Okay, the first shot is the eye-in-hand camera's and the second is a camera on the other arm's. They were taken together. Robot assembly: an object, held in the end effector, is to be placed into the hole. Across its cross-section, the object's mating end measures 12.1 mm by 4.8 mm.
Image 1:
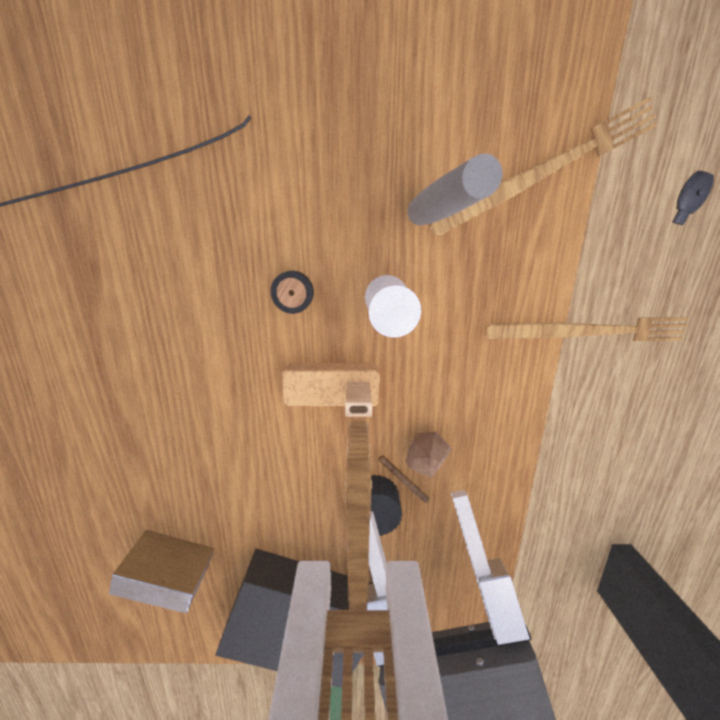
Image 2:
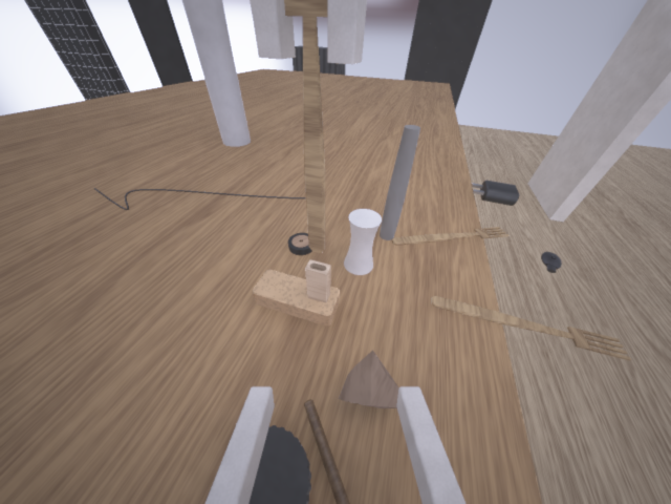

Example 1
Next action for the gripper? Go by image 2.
It's lined up and straight, so guide it straight in.
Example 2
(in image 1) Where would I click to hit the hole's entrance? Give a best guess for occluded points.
(358, 409)
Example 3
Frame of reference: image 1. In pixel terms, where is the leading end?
(358, 421)
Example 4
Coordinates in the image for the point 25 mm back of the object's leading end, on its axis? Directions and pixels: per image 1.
(358, 443)
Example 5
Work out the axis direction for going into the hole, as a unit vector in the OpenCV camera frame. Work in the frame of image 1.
[0.00, -0.32, 0.95]
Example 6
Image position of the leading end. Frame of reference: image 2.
(317, 251)
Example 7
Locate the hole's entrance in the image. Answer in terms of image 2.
(318, 266)
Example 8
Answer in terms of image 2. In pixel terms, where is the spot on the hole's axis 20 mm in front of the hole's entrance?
(317, 247)
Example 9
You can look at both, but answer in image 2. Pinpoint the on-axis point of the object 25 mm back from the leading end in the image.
(316, 222)
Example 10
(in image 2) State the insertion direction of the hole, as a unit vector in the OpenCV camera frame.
[-0.03, 0.72, 0.69]
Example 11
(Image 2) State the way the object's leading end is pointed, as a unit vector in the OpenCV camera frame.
[-0.03, 0.73, 0.69]
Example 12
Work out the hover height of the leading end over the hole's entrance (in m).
0.0167
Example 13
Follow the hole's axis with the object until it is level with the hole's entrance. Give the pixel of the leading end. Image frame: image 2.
(317, 266)
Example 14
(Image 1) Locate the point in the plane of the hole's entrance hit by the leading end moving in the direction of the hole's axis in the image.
(358, 409)
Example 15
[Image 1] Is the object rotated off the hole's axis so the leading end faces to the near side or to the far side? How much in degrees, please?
0 deg
